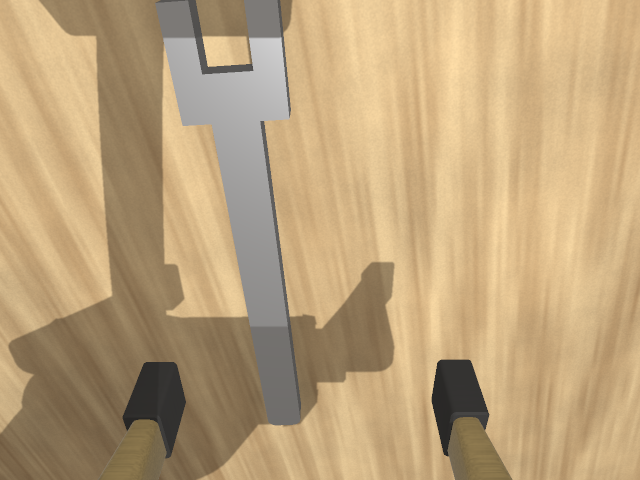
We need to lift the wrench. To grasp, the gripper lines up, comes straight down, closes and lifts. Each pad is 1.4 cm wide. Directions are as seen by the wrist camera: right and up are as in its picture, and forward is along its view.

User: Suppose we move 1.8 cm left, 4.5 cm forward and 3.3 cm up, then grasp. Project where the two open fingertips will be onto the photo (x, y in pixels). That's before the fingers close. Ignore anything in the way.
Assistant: (165, 257) and (354, 255)

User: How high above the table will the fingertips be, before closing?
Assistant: 1.3 cm

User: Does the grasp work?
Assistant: No
